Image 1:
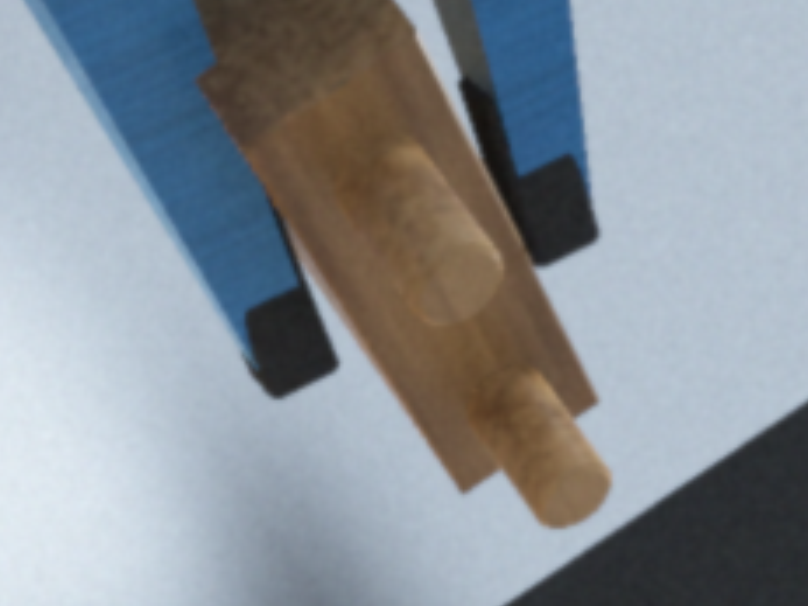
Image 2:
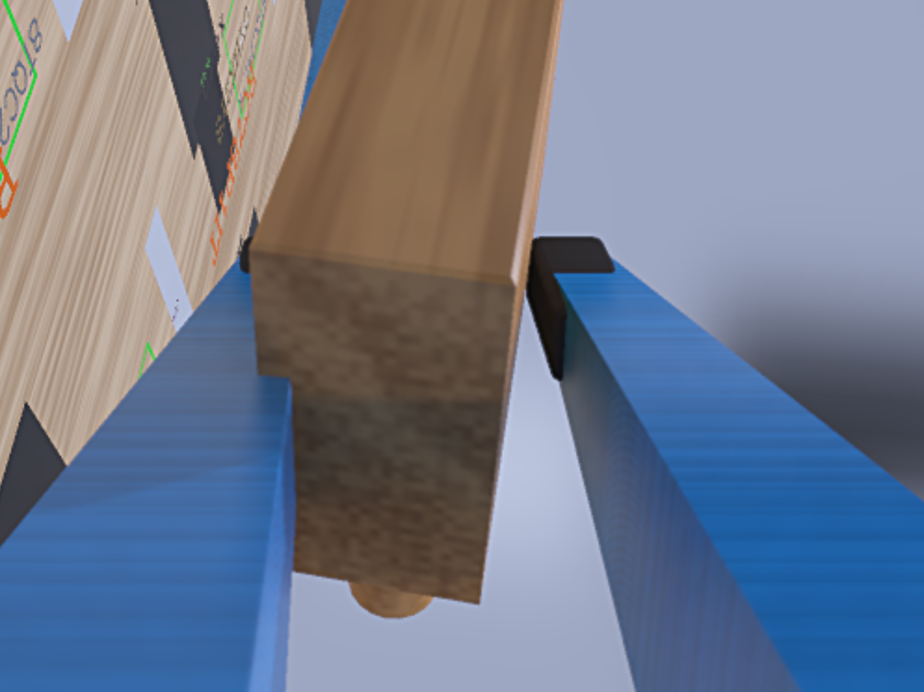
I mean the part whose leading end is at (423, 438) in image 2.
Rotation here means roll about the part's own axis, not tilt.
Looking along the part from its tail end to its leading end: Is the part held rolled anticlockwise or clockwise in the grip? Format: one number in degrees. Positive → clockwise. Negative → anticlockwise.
12
